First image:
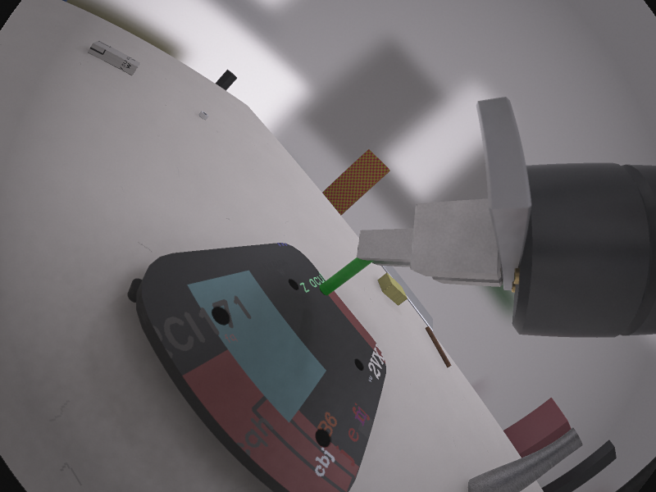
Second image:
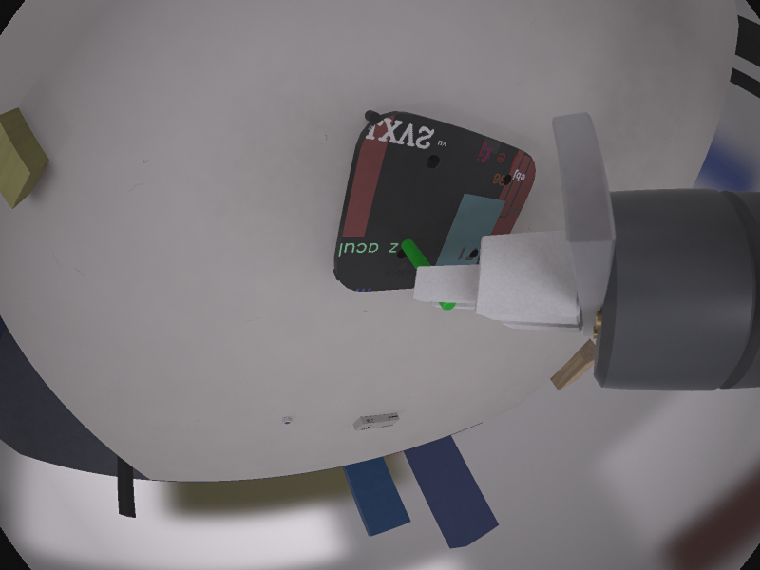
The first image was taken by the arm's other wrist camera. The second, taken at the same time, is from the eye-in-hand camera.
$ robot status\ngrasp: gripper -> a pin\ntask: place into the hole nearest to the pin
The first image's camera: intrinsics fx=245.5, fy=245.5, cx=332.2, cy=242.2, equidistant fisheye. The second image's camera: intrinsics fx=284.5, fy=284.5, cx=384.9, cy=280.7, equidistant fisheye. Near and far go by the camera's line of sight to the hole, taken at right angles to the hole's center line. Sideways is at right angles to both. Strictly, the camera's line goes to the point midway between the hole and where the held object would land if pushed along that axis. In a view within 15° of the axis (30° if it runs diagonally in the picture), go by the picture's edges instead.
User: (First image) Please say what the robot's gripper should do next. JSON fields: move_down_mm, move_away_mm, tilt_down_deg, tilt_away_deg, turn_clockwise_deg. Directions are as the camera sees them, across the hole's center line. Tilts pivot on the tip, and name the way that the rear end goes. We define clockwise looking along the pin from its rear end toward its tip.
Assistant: {"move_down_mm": -11.7, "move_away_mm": -4.0, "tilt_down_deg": -3, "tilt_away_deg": -3, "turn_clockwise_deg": 0}
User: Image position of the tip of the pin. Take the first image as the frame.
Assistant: (322, 291)
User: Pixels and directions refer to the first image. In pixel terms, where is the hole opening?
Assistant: (293, 284)
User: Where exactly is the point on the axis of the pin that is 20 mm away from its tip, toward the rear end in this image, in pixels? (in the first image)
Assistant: (354, 267)
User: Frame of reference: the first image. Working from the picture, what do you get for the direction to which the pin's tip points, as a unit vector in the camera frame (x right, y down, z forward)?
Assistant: [-0.76, 0.61, 0.22]
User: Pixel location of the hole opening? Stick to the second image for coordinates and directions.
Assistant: (403, 253)
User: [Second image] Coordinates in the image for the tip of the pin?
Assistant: (406, 243)
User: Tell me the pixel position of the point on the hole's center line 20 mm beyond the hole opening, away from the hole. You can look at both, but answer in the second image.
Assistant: (419, 277)
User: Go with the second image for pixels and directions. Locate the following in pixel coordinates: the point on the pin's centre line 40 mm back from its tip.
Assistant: (444, 297)
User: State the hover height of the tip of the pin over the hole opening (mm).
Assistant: 7.6 mm
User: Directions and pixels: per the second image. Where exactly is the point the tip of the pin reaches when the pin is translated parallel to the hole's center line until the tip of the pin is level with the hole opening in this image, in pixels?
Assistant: (400, 235)
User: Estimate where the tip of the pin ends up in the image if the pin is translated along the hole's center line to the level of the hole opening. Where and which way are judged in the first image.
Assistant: (312, 299)
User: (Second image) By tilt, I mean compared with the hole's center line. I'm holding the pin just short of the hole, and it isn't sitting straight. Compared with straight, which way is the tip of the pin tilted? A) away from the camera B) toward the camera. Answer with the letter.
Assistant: A
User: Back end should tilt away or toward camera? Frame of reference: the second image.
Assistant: away
